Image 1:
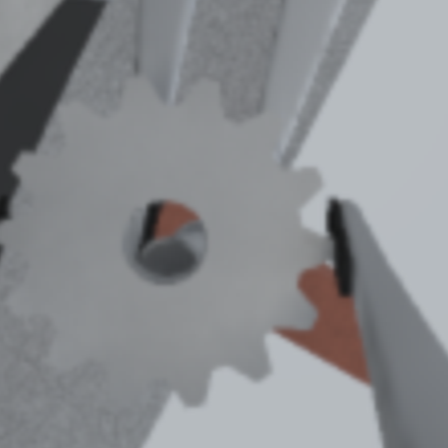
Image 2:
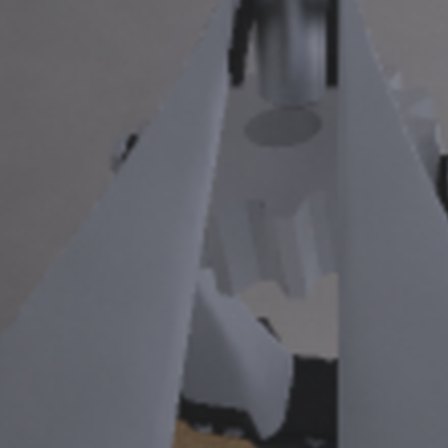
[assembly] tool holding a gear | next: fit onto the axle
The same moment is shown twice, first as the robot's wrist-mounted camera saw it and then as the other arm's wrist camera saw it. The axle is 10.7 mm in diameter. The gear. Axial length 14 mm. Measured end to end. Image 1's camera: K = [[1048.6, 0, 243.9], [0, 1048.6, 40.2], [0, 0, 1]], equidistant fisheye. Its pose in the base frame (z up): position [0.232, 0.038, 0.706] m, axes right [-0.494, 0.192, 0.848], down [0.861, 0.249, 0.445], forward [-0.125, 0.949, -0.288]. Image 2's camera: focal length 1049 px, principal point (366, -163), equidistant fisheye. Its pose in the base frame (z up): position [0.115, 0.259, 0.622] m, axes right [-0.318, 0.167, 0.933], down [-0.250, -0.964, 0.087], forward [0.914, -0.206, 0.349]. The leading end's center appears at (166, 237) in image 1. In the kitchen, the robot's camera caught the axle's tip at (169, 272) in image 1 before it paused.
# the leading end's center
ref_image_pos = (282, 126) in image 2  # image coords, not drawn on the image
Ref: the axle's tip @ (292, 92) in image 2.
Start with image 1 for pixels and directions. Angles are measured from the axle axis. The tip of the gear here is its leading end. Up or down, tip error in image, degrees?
Up 2°
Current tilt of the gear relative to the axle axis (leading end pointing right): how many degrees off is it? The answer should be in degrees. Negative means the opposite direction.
-6
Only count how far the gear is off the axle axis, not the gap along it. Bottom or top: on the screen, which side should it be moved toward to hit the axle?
bottom
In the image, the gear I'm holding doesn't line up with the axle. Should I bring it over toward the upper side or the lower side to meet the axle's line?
lower
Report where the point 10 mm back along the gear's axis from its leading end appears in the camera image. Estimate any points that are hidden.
(165, 241)
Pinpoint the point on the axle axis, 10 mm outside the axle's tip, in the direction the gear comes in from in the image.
(161, 275)
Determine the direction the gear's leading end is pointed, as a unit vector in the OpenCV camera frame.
[-0.06, 0.14, 0.99]
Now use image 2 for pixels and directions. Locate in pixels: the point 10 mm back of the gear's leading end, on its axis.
(291, 182)
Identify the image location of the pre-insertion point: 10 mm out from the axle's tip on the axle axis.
(293, 149)
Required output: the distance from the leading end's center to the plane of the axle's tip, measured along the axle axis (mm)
2.8 mm
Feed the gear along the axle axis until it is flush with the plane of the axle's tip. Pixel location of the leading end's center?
(282, 109)
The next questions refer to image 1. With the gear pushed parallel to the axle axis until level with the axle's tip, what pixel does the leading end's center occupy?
(169, 237)
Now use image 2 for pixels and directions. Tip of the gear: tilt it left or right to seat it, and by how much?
Right by 6°
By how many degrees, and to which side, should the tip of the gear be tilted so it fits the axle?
6° to the right
